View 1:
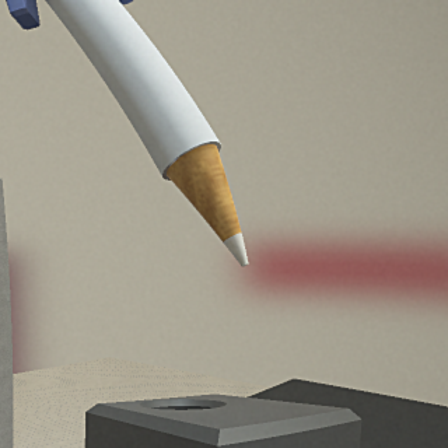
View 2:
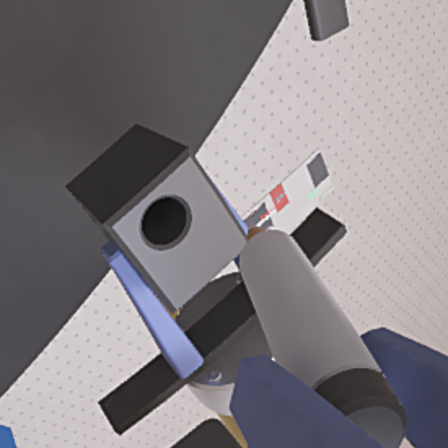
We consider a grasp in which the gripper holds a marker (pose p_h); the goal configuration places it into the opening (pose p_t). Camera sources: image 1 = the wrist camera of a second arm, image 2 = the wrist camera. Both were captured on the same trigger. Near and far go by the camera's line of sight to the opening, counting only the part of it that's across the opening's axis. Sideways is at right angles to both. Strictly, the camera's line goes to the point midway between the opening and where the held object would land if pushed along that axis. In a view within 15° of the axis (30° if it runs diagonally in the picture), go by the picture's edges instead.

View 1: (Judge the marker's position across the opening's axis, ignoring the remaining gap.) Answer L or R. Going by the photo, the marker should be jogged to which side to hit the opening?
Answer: L

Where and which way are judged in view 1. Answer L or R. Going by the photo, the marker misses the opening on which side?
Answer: R

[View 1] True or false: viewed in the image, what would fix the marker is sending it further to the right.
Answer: False

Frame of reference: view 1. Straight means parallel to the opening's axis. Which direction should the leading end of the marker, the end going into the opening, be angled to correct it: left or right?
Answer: left

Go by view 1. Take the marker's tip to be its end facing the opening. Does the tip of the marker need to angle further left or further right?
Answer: Further left
